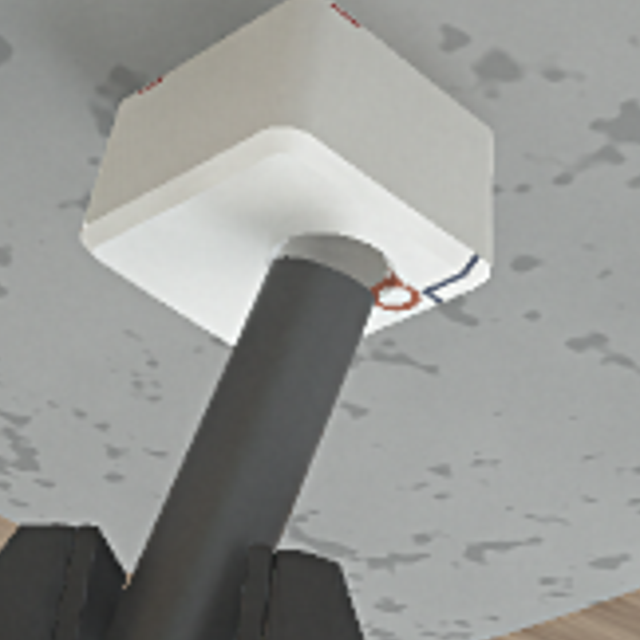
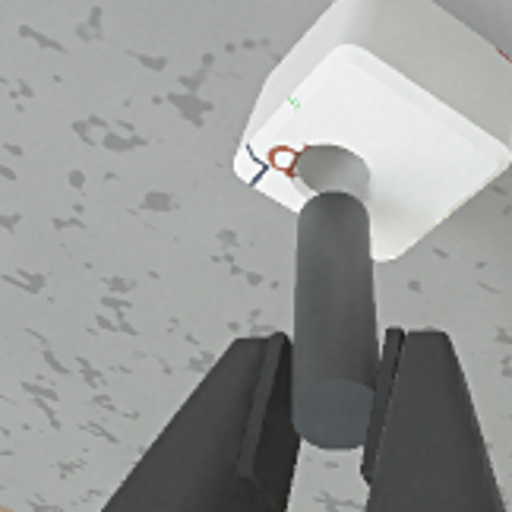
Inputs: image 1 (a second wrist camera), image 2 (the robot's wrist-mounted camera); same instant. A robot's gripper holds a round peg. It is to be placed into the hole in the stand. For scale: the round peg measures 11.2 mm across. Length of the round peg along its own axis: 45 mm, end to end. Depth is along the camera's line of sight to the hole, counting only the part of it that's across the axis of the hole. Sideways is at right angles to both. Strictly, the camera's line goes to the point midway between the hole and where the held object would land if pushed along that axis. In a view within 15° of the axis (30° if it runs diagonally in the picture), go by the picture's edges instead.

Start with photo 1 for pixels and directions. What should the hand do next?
Swing the round peg's rear end 14° to the right and 16° nearer to the camera, pivoting on its tip. Shift the round peg 1 mm to the right and 5 mm further from the camera. Then slide it straight in.
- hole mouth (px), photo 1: [331, 271]
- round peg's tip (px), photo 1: [323, 282]
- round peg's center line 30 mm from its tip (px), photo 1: [212, 545]
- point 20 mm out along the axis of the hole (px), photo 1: [312, 429]
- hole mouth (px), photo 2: [331, 177]
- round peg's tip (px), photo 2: [333, 223]
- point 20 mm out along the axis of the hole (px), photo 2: [303, 276]
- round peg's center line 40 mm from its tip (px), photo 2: [337, 388]
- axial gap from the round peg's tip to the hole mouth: 5 mm
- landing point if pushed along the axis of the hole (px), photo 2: [340, 199]
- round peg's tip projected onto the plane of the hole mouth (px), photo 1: [328, 244]
